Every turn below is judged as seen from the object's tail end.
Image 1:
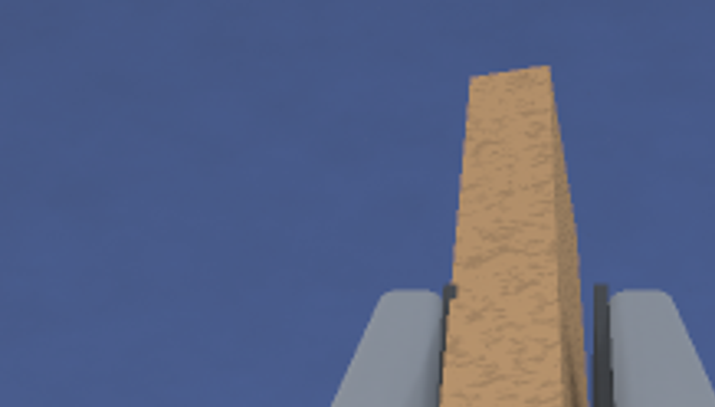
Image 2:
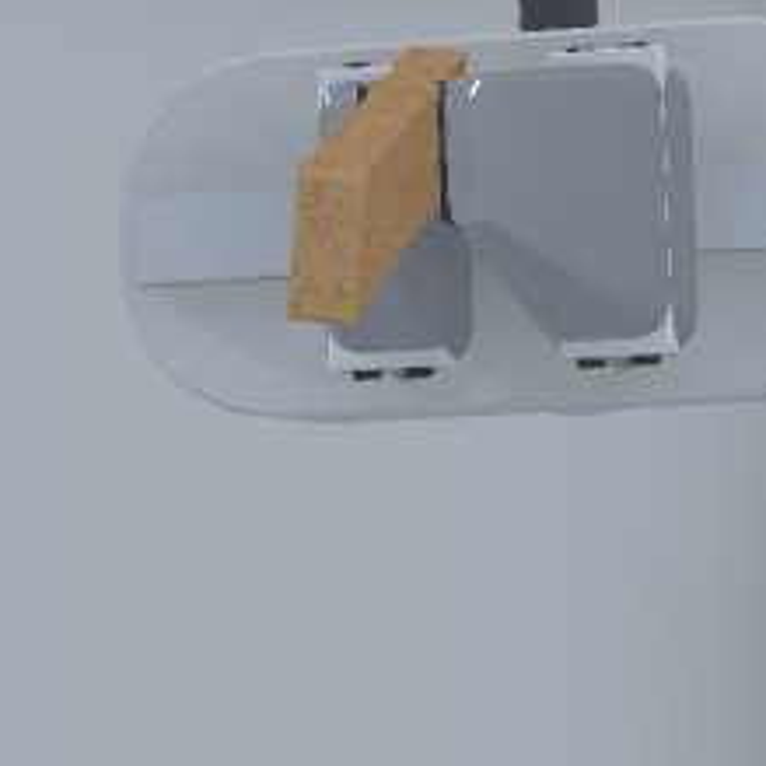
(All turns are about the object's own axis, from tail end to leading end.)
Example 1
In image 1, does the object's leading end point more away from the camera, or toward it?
Away

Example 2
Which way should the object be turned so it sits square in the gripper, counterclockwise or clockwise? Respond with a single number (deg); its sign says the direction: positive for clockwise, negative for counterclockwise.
+9.2

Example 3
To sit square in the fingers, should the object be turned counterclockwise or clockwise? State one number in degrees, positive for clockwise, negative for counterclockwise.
+9.2
